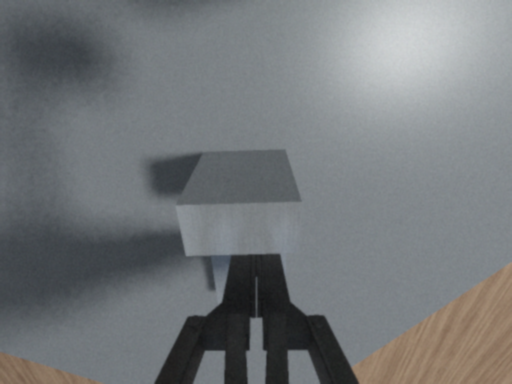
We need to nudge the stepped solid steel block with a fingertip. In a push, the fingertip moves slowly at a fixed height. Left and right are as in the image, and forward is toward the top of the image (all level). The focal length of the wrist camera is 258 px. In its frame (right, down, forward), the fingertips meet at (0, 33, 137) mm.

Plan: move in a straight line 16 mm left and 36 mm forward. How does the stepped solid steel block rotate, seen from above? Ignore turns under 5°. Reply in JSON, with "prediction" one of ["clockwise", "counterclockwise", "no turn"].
{"prediction": "no turn"}

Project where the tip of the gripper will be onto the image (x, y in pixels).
(222, 195)

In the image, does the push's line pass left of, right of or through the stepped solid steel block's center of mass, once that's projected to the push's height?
Through it

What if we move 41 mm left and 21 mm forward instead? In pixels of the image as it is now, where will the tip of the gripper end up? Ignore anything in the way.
(172, 222)

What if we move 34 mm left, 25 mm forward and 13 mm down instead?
(191, 200)
